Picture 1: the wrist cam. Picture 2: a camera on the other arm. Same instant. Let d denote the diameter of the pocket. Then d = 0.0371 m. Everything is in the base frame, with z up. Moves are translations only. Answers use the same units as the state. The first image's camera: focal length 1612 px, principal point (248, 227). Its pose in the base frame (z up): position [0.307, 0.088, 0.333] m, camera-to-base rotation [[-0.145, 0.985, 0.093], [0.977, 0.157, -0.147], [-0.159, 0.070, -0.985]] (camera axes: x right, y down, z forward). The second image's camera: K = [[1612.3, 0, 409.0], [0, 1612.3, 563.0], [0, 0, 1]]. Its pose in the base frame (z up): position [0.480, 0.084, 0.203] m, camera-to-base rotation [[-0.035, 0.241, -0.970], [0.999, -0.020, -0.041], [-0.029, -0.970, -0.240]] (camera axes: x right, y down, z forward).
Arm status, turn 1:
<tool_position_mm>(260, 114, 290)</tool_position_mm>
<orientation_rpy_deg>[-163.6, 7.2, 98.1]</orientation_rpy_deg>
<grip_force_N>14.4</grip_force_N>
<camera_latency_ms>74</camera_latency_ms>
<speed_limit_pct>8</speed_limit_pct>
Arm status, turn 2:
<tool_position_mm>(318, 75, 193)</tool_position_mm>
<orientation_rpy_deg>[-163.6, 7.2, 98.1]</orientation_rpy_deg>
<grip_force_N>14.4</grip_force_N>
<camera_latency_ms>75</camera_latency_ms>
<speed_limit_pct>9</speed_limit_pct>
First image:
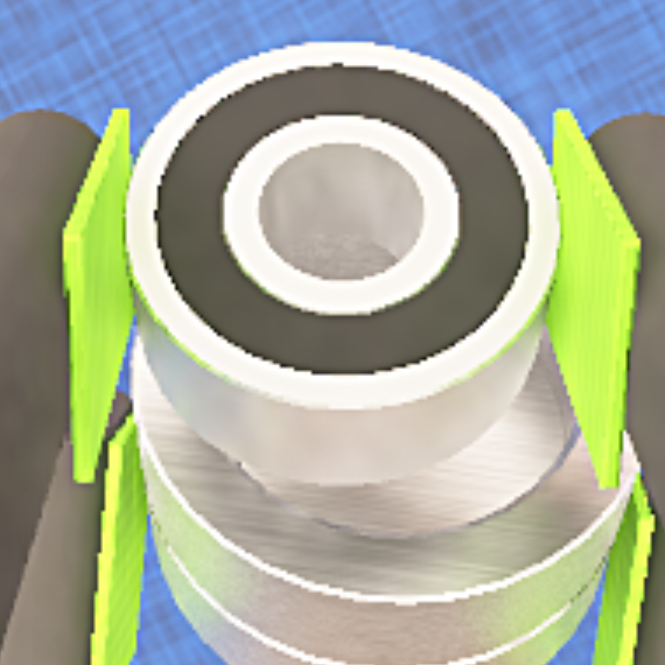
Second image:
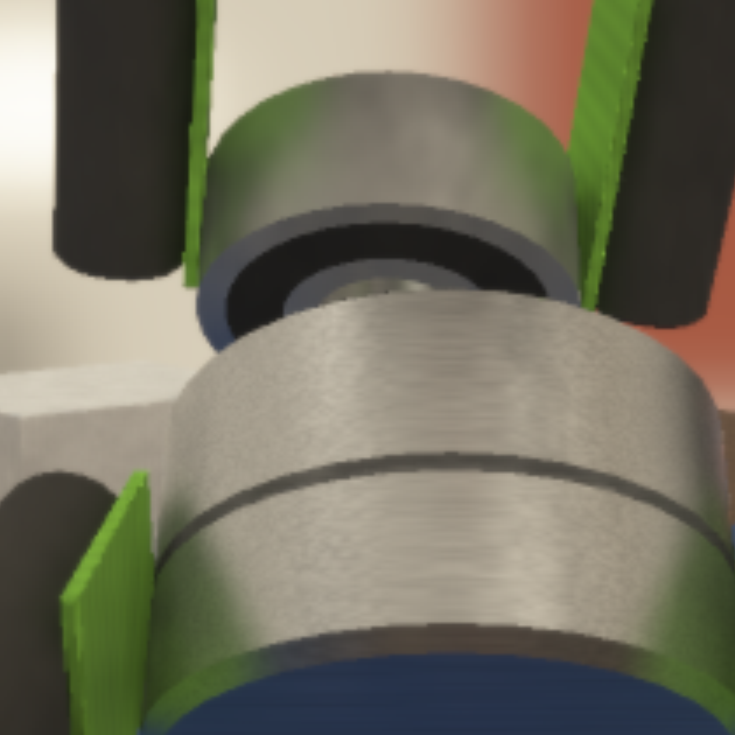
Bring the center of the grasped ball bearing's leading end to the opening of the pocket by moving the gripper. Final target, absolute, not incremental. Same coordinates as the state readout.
(324, 80, 181)
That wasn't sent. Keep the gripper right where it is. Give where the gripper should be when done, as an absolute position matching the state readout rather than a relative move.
(318, 75, 193)
